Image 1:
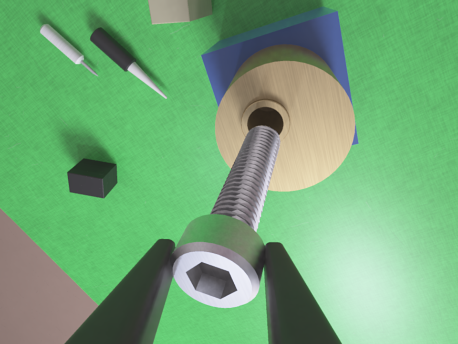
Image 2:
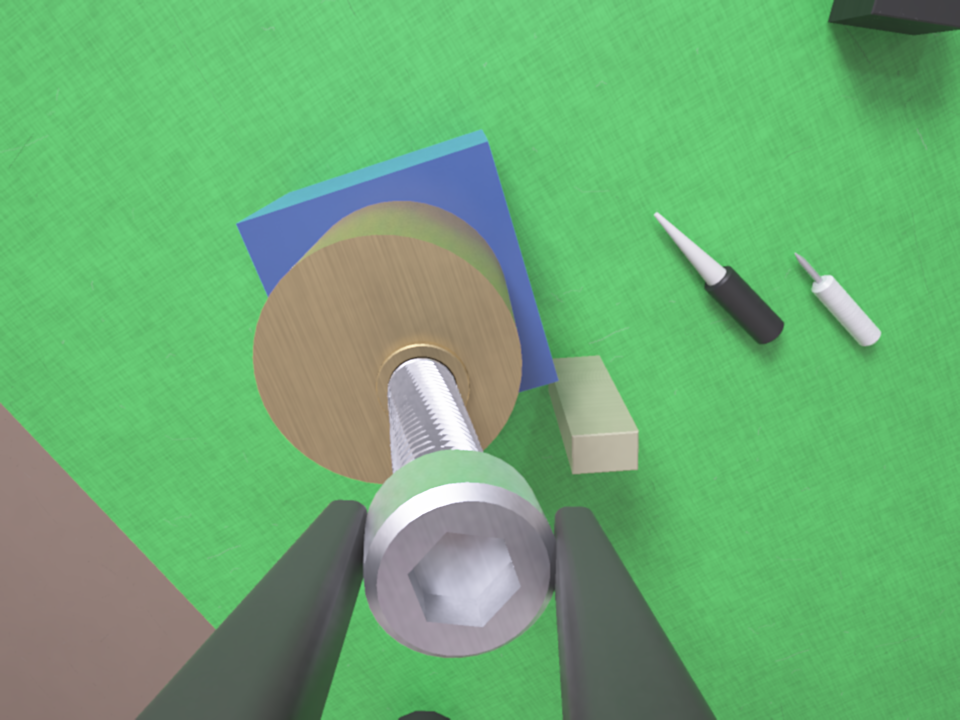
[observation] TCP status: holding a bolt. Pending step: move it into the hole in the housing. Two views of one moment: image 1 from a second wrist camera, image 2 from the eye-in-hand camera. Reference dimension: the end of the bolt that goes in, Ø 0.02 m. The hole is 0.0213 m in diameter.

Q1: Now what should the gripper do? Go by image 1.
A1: Tilt the bolt's rear end 6.8° to the right and 6.2° nearer to the camera, pivoting on its tip. Shift the bolt 5 mm nearer to the camera. Then push it straight in.
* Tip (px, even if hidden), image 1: [263, 140]
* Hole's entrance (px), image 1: [265, 124]
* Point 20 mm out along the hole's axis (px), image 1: [263, 137]
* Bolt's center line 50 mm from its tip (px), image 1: [243, 193]
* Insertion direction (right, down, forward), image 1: [0.13, -0.47, 0.87]
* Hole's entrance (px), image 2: [422, 388]
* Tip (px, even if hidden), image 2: [421, 390]
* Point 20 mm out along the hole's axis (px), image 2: [419, 417]
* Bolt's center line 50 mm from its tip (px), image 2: [437, 458]
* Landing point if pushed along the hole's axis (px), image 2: [423, 373]
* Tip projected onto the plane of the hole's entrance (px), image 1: [264, 132]

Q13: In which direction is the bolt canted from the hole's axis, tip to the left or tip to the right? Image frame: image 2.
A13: Left

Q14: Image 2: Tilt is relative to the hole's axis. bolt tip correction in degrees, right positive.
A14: 6.2
